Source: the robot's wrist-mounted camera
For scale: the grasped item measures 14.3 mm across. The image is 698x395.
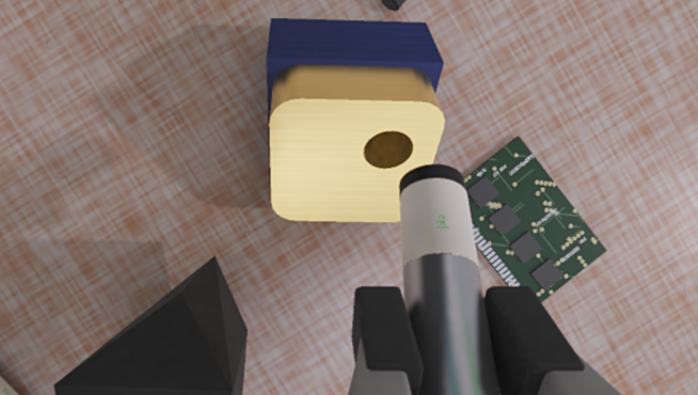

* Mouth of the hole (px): [388, 150]
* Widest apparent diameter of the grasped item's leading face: 66 px
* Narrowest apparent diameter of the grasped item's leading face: 39 px
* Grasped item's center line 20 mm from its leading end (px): [439, 261]
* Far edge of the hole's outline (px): [393, 167]
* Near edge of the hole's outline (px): [382, 131]
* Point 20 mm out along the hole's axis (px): [398, 198]
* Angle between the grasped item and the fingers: 25°
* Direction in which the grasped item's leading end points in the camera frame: [0.10, -0.78, 0.62]
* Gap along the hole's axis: 31.0 mm
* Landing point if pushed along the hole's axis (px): [407, 104]
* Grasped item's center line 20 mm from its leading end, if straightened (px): [452, 255]

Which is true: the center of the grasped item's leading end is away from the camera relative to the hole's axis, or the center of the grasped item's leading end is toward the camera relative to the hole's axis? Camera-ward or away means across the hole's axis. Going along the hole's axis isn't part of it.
Toward

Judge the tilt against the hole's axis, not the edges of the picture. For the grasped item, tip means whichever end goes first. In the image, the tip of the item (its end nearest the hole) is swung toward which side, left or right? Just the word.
right

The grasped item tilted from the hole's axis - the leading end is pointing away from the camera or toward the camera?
Toward

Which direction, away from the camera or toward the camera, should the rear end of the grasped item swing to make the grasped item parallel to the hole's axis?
Toward
